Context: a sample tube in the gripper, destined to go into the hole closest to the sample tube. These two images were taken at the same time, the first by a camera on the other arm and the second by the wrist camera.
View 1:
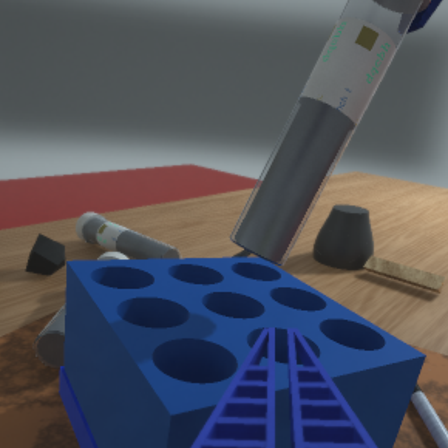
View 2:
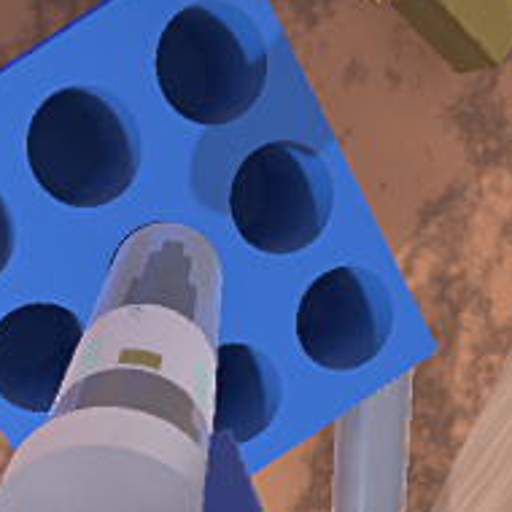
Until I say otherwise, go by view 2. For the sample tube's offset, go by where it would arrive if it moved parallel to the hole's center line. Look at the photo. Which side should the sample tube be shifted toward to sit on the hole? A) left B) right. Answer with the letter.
B
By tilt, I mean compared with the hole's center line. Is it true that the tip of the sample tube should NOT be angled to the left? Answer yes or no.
no
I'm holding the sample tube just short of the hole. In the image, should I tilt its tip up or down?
Down
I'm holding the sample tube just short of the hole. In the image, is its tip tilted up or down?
Up
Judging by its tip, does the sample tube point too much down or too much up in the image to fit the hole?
up
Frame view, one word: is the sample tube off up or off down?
up
